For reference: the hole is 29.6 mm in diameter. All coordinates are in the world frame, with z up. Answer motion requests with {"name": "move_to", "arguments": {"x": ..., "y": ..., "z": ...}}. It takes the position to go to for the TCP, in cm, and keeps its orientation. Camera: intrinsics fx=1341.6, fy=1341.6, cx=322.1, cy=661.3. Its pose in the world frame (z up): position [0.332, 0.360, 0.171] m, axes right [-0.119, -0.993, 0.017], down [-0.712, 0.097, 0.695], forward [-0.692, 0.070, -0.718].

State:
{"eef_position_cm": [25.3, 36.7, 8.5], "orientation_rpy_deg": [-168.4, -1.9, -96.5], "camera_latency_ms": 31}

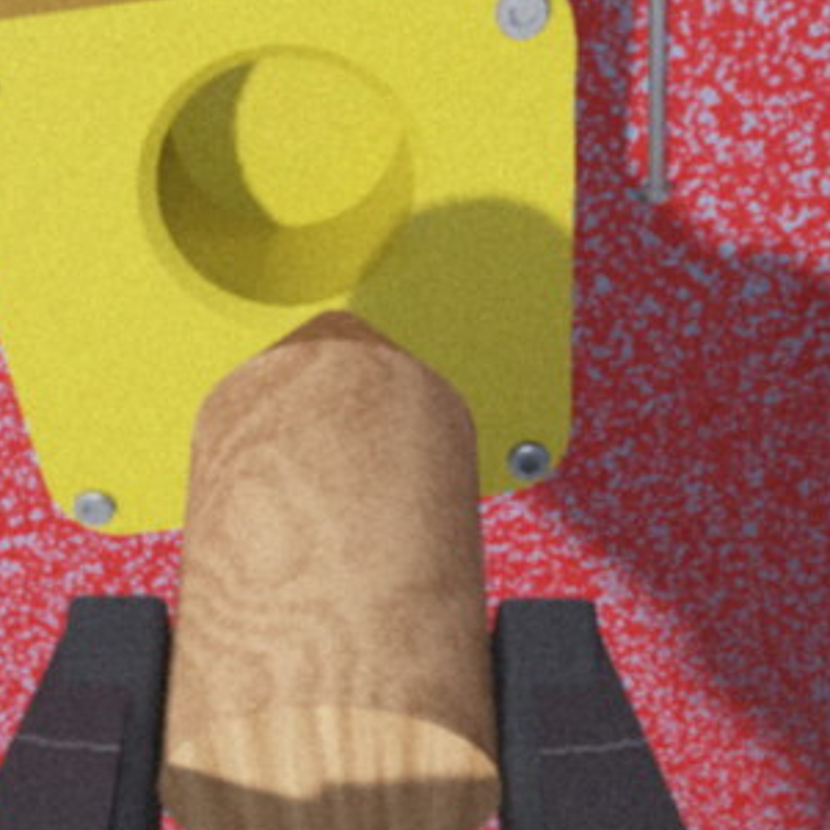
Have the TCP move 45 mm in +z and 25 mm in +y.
{"name": "move_to", "arguments": {"x": 25.3, "y": 39.2, "z": 13.0}}

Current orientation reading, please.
[-168.4, -1.9, -96.5]
